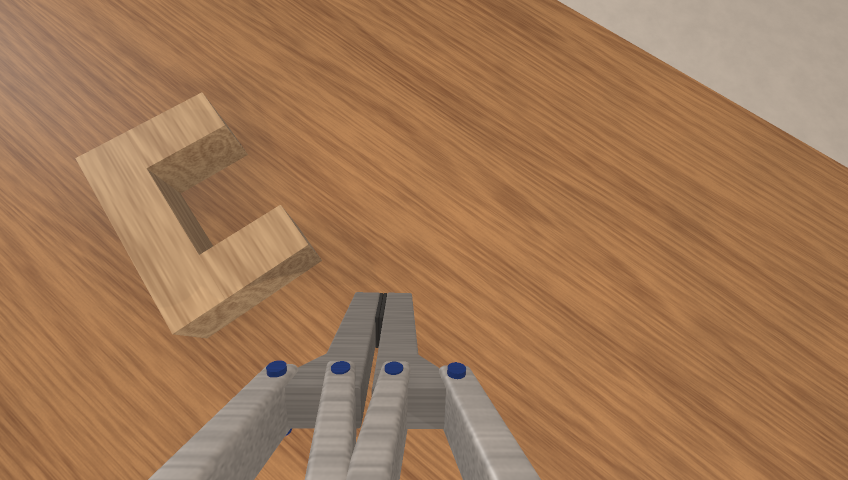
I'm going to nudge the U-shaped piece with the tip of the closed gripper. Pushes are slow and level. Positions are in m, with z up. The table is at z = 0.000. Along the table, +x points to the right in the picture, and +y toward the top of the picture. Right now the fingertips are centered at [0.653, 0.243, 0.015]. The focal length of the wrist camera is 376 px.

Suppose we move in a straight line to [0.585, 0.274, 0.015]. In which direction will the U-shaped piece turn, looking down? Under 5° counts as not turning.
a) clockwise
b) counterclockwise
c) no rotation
c
